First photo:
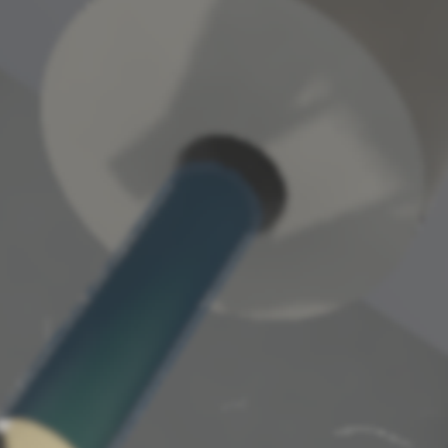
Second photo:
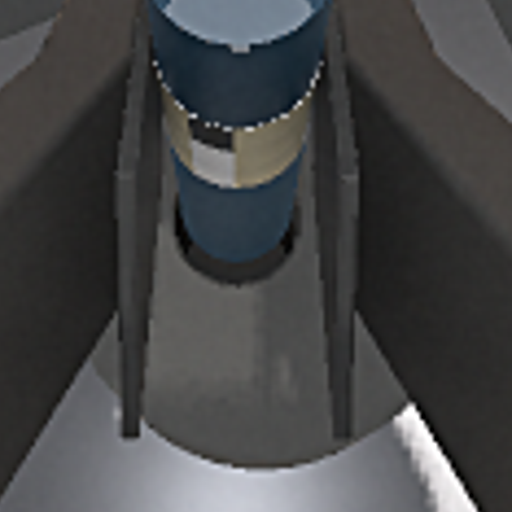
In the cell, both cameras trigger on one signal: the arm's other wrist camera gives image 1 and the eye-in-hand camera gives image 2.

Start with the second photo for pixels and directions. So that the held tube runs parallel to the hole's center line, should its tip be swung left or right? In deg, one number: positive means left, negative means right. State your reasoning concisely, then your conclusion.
Tip at (236, 206)
50 mm back along its center line: (237, 123)
If it were straight, that would be at (236, 124)
The difference has a component of 0.6 px right
At about 9.89 px/mm, that's 0.6 / 9.89 = 0.1 mm
Its tail end leans asin(0.1 / 50) = 0° that way
Answer: 0
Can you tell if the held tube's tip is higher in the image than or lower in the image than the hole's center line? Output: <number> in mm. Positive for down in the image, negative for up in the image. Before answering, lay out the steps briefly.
Tip at (236, 206), hole at (236, 219)
Gap along the axis ≈ 3.0 mm
Pushed straight in, it lands at (236, 210)
Its miss has a component of 9.0 px up in the image
Scale that way ≈ 7.8 px/mm
Offset = 9.0 / 7.8 = 1.2 mm
Answer: -1.2
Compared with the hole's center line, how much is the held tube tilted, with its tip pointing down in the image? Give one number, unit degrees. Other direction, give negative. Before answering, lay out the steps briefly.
Tip at (236, 206)
50 mm back along its center line: (237, 123)
If it were straight, that would be at (236, 124)
The difference has a component of 0.9 px up in the image
At about 9.81 px/mm, that's 0.9 / 9.81 = 0.1 mm
Its tail end leans asin(0.1 / 50) = 0° that way
Answer: 0
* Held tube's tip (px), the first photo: (215, 201)
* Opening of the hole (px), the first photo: (229, 186)
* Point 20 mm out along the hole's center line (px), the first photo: (171, 272)
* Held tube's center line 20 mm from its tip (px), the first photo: (155, 289)
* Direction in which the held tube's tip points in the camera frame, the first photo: [0.48, -0.62, 0.62]
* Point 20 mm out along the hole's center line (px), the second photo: (236, 192)
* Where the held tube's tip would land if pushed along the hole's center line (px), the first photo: (223, 189)
